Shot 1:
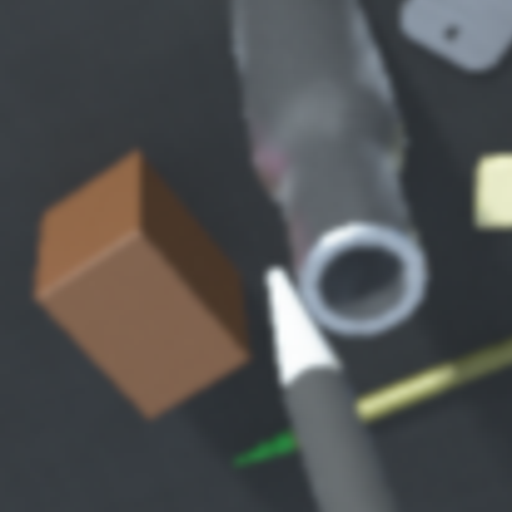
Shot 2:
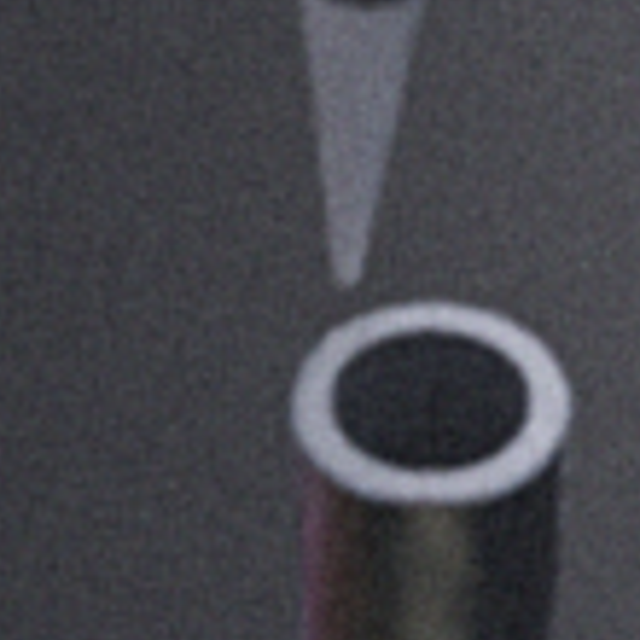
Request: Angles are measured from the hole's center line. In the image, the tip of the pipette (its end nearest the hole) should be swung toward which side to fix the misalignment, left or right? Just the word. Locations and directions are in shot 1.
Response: right

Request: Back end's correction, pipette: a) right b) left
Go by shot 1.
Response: b

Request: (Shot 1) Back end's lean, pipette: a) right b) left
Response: a

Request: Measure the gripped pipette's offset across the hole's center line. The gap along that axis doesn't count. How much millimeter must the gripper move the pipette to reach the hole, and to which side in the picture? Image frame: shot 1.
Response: 14 mm to the right

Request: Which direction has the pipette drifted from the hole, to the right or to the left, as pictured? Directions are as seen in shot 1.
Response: It has drifted to the left.

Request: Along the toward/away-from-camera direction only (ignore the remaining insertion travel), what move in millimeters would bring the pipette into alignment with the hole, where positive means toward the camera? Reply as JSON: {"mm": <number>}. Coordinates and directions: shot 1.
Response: {"mm": -5}

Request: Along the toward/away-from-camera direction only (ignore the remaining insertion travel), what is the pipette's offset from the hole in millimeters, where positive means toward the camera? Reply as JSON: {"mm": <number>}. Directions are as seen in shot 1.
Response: {"mm": 5}

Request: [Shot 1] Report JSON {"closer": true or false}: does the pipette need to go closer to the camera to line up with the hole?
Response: {"closer": false}
